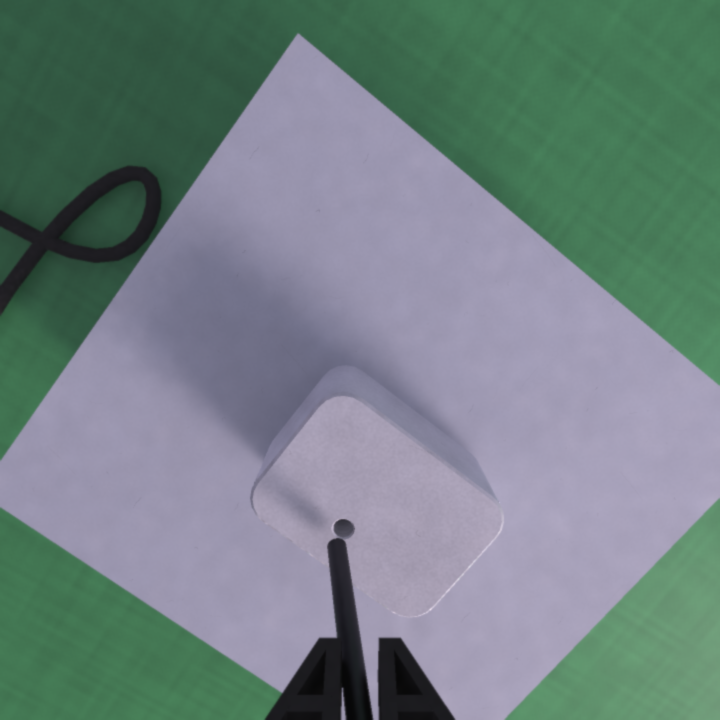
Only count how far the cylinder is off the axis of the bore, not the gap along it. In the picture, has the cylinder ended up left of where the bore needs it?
Yes

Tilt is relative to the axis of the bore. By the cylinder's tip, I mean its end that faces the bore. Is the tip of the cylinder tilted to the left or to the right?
The tip is tilted to the left.

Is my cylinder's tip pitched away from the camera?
No.

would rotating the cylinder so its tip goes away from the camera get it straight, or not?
yes

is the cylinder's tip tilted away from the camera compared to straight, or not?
no

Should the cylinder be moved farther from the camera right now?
No

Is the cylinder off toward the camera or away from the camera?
away from the camera
